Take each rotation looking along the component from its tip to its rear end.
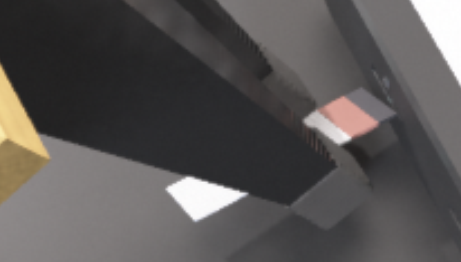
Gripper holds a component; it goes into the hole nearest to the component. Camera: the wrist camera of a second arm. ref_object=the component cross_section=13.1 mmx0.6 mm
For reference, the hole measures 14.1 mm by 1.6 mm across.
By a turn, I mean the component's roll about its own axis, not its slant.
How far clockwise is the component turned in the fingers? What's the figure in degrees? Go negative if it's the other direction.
+24
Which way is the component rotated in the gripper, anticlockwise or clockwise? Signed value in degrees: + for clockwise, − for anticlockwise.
+24
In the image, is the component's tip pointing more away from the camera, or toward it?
away
